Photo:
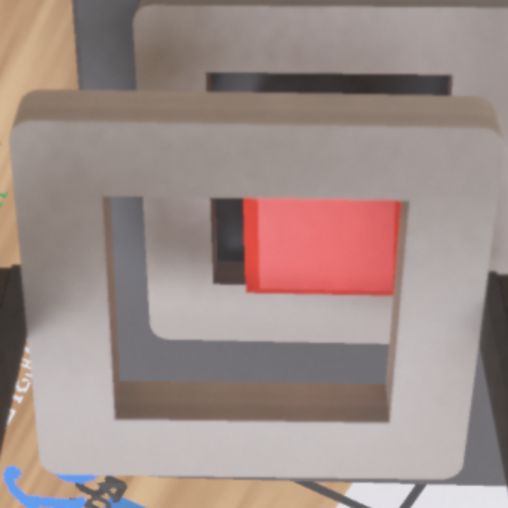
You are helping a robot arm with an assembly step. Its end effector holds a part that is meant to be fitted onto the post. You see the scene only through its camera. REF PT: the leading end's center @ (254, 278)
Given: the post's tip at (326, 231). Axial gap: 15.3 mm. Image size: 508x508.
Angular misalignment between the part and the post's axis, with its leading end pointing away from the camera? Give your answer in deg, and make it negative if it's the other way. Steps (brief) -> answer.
If it were straight, the part would be seen about 32° from end-on
It's seen about 40° from end-on
Its back end leans 40 - 32 = 8° away from the camera, so its leading end points toward the camera
Answer: -8
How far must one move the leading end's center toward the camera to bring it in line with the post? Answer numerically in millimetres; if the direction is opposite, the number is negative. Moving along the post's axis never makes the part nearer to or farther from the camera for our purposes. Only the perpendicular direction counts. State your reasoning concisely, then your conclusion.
Leading end at (254, 278), post at (326, 231)
Gap along the axis ≈ 15.3 mm
Pushed straight on, it lands at (263, 215)
Its miss has a component of 10.2 px toward the camera
Scale that way ≈ 6.95 px/mm
Offset = 10.2 / 6.95 = 1.5 mm
Answer: -1.5
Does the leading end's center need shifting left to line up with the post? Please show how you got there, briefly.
Leading end at (254, 278), post at (326, 231)
Gap along the axis ≈ 15.3 mm
Pushed straight on, it lands at (263, 215)
Its miss has a component of 64.1 px left
Scale that way ≈ 7.89 px/mm
Offset = 64.1 / 7.89 = 8.1 mm
Answer: no
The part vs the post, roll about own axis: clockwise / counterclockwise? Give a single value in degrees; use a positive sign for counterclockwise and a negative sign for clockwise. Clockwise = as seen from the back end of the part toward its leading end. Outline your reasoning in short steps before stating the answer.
Across its leading end, its midline runs from (34, 275) to (474, 281)
Matched to the post, that would run from (35, 281) to (474, 275)
So it's rolled about 2° clockwise
Answer: -2
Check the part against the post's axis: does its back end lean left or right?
right
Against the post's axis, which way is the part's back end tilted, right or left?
right
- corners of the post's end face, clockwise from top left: (257, 169), (395, 171), (392, 291), (259, 288)
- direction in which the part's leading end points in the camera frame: [0.00, -0.51, 0.86]
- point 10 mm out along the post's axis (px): (324, 272)
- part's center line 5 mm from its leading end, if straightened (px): (251, 302)
